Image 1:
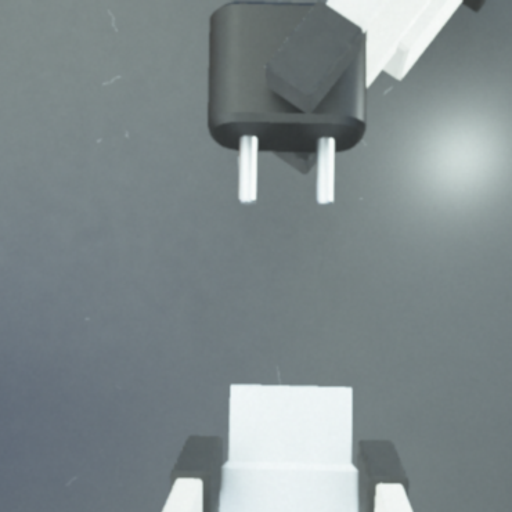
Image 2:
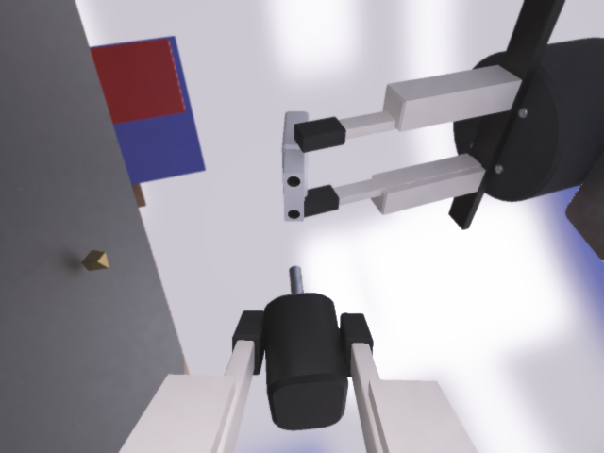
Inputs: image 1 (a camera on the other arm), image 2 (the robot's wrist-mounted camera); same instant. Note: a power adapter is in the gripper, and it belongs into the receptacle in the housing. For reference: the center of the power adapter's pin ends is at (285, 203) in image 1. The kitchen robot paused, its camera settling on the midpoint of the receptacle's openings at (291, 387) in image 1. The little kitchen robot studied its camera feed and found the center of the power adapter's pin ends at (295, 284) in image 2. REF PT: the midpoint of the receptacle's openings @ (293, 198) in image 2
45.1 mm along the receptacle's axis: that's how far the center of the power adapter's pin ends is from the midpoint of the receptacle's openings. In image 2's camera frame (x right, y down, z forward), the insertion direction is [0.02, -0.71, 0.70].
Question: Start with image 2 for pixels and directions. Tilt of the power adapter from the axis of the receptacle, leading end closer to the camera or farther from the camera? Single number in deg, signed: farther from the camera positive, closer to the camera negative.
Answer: 0
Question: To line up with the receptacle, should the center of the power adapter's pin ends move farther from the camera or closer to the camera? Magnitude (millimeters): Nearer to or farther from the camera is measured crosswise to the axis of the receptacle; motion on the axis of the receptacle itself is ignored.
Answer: closer, 2 mm
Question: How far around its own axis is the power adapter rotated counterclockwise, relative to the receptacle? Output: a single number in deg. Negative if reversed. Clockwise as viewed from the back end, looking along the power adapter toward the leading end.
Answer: 2
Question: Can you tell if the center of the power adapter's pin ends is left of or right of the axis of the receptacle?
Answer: right
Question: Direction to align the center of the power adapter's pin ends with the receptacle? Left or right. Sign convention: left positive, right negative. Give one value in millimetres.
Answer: 2
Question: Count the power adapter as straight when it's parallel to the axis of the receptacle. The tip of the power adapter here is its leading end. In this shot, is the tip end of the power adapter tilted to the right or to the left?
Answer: It's tilted to the left.
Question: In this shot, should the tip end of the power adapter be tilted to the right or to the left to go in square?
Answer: It should be tilted to the right.
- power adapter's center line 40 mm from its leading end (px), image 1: (288, 44)
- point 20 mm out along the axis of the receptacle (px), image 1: (293, 305)
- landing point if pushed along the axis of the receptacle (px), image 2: (298, 202)
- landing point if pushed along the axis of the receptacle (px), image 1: (280, 386)
